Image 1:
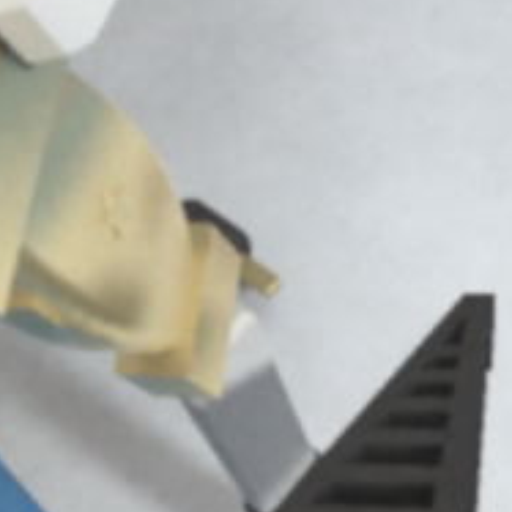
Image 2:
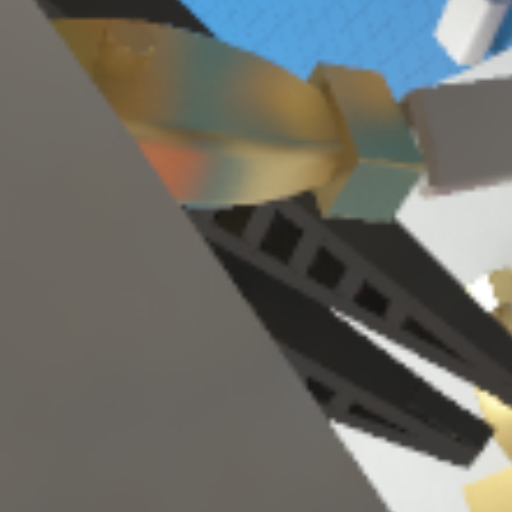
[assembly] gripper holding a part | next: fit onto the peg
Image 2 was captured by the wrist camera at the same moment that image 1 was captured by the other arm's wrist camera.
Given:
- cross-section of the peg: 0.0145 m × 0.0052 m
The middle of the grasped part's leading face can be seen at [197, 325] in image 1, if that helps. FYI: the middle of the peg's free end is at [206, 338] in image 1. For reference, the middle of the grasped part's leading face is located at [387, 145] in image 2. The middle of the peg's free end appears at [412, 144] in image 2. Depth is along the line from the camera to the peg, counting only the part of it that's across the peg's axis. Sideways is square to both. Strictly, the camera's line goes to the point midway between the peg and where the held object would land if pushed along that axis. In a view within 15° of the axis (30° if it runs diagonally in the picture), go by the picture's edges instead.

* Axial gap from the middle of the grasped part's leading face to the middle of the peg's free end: 4 mm
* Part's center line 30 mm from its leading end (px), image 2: [178, 114]

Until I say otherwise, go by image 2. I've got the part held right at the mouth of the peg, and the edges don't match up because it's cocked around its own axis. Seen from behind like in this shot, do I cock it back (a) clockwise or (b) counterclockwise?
a
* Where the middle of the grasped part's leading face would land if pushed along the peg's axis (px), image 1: [205, 341]
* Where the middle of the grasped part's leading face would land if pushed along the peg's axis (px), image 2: [411, 142]
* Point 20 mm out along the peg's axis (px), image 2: [283, 161]

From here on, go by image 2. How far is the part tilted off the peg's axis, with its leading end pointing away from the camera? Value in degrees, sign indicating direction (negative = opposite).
-3

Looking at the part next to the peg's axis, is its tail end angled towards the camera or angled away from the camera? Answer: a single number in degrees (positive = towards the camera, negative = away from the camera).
-3
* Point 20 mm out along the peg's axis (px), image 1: [161, 251]

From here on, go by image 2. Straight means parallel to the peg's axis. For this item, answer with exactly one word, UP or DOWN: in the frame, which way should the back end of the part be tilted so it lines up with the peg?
DOWN

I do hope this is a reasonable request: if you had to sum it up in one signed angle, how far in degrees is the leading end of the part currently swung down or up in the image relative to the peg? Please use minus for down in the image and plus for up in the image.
-13°
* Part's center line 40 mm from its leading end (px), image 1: [25, 181]
